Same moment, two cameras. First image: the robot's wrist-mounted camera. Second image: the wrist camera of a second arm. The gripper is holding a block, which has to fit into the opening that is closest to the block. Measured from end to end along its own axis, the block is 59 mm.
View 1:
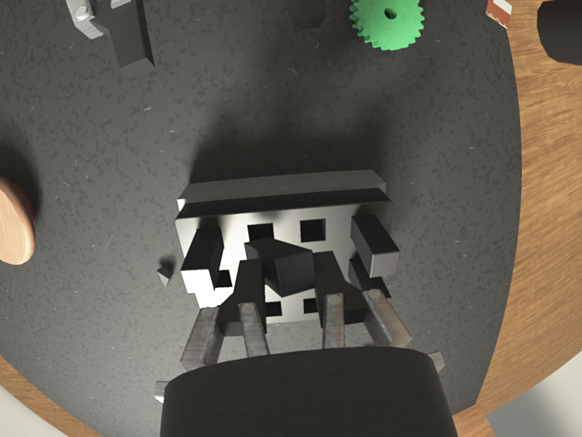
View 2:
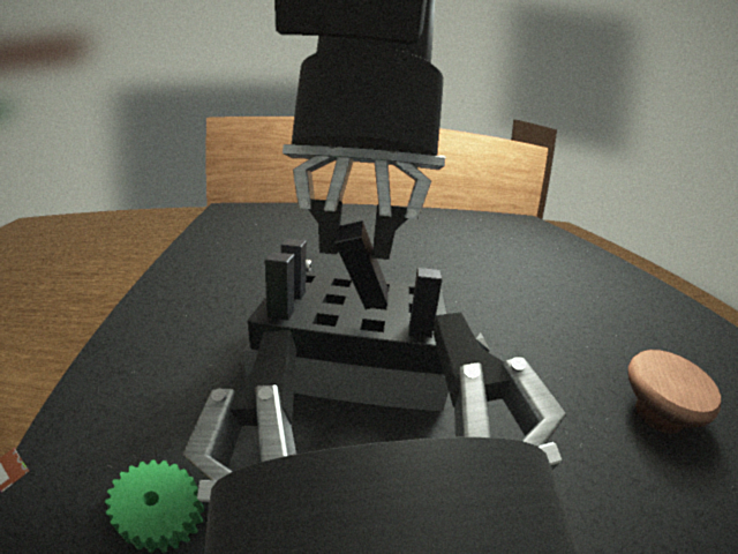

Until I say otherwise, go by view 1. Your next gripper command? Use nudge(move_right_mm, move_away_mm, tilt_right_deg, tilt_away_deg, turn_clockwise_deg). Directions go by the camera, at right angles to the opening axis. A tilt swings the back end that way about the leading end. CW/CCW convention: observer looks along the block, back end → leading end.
nudge(1.2, -0.1, -15, 26, 1)
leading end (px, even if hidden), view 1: [258, 252]
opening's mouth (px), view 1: [261, 235]
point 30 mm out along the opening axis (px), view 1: [260, 263]
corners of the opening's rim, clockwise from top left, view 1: [246, 224], [273, 222], [275, 245], [250, 247]
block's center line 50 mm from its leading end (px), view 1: [289, 269]
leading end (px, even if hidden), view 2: [377, 299]
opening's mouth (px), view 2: [372, 325]
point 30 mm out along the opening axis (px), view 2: [376, 285]
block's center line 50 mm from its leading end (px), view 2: [353, 243]
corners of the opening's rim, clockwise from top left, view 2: [362, 318], [385, 321], [383, 332], [359, 329]
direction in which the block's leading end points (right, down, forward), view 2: [0.28, 0.69, 0.67]
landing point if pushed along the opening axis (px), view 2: [374, 325]
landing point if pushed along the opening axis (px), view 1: [259, 235]
